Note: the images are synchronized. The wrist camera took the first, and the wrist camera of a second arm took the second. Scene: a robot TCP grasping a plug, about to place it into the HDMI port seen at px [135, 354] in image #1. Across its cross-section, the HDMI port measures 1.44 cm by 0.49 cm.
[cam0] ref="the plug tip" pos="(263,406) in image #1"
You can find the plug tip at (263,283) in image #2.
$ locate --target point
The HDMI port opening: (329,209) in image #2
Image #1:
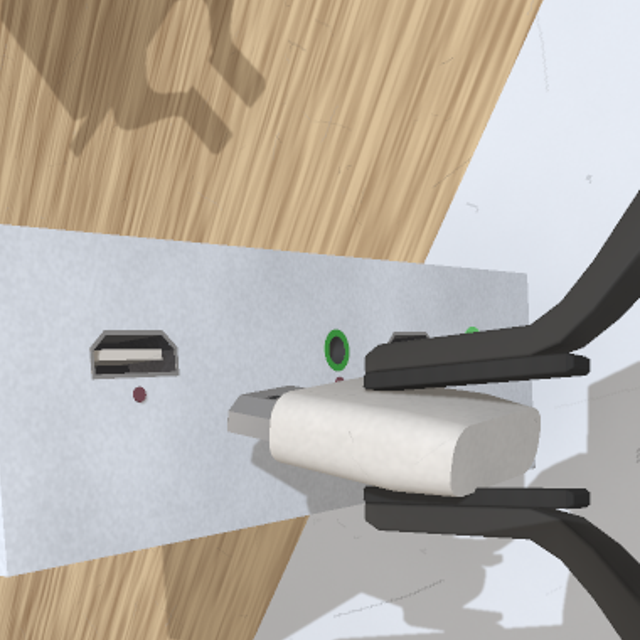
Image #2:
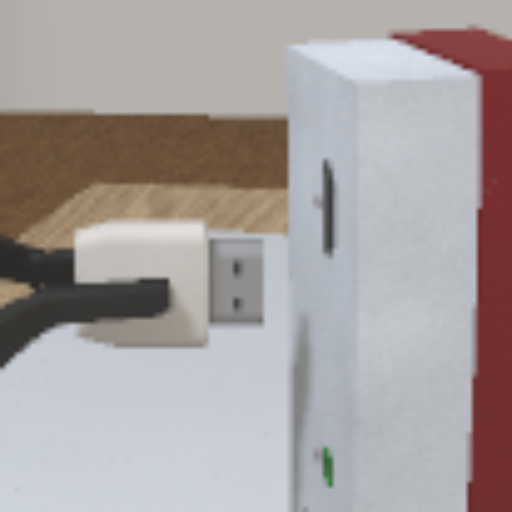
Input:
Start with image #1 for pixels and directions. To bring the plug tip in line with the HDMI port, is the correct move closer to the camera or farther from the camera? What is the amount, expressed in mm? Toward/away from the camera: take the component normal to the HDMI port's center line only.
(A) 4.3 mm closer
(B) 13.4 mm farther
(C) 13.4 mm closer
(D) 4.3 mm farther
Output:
C

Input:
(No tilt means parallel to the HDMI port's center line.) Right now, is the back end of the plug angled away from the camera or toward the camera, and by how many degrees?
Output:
Toward the camera, 2 degrees

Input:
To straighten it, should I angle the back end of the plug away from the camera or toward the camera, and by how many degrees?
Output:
Away from the camera, 2 degrees

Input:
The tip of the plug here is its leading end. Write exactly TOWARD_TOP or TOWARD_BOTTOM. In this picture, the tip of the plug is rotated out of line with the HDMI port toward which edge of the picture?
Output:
TOWARD_TOP

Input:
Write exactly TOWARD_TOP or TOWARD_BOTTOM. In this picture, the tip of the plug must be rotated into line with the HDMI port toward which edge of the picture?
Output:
TOWARD_BOTTOM

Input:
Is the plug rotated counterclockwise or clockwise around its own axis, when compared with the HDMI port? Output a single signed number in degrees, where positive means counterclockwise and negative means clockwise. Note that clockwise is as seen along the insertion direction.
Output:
5
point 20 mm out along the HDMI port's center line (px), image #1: (260,334)
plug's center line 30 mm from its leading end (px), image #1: (492,450)
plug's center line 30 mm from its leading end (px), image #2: (81,283)
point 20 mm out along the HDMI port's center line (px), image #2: (205,219)
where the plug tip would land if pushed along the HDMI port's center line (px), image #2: (315,278)
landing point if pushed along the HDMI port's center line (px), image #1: (211,410)
